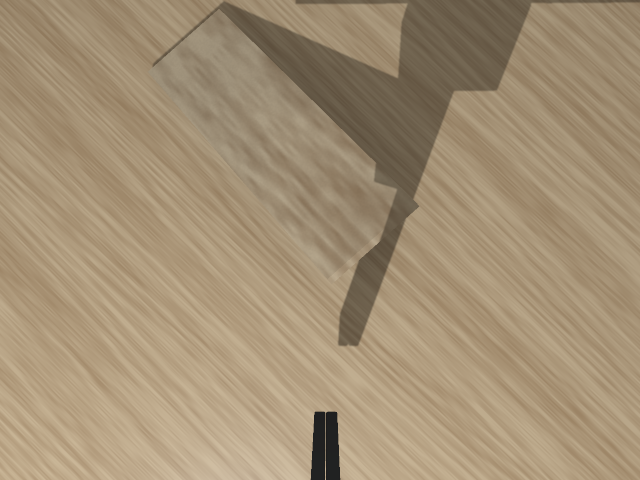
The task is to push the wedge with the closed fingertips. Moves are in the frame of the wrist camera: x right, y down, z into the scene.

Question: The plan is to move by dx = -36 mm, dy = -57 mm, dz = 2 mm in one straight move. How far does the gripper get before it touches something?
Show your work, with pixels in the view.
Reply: Path of the gripper's tip: (325, 424) to (214, 243)
Height above the table: 19 mm to 19 mm
Nothing is in the way.
Answer: All the way
